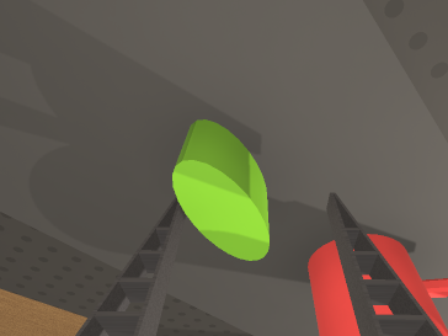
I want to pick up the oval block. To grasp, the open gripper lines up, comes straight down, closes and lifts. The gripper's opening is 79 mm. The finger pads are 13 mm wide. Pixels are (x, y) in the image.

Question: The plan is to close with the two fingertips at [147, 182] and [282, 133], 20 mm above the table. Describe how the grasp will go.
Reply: It's held firmly, and lifts cleanly.
